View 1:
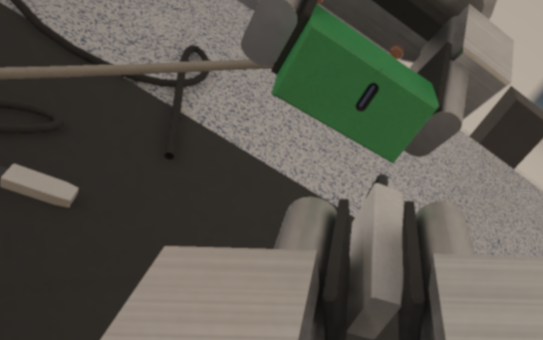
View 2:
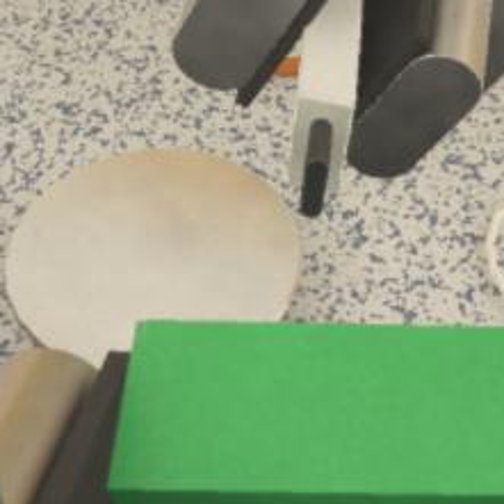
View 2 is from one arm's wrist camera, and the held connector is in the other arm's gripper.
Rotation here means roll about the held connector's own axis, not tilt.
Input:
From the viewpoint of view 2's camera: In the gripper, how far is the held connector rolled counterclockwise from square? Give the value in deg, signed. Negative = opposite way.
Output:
23
